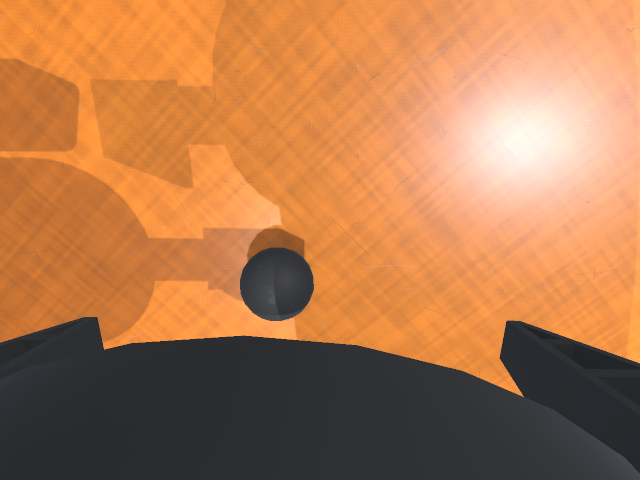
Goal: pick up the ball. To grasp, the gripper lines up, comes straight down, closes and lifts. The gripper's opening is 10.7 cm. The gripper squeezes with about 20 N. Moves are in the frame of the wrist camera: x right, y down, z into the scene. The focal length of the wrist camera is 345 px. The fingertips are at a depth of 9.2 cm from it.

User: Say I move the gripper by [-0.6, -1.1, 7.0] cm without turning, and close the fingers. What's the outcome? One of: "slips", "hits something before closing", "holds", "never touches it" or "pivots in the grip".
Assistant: holds

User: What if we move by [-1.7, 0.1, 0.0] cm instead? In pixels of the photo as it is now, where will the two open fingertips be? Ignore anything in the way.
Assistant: [37, 339] and [438, 342]

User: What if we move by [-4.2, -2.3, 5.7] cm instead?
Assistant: [87, 245] and [334, 247]

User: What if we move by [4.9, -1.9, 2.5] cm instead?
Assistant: [293, 260] and [609, 263]

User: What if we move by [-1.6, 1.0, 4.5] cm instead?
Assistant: [134, 330] and [403, 332]

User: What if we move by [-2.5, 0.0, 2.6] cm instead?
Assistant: [77, 314] and [390, 317]

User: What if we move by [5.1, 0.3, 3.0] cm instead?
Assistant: [300, 321] and [604, 324]

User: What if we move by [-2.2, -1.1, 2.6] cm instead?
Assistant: [86, 283] and [398, 286]
